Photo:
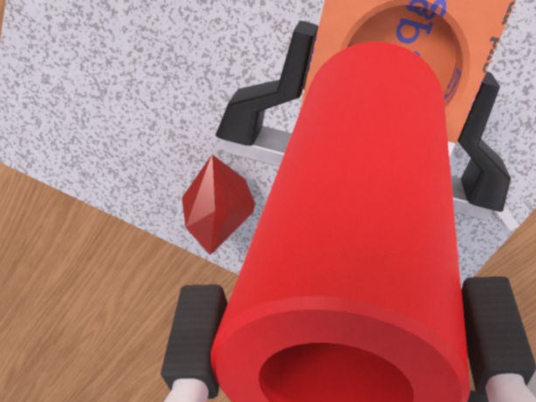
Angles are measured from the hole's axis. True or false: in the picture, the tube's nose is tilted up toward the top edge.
True
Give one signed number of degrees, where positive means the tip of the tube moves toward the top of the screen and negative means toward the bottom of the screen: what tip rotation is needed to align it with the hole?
-10
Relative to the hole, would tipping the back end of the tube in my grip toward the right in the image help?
Yes
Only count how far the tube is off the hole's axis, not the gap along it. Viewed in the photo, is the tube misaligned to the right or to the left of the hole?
Left
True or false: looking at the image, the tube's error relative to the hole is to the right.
False
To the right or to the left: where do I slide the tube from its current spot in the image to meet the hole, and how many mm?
To the right, 9.1 mm
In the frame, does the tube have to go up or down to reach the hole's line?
It has to go up in the frame.
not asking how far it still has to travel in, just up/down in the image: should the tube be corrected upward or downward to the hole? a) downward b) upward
b
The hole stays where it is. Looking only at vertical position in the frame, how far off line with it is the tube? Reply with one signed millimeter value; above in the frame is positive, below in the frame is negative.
-3.8 mm
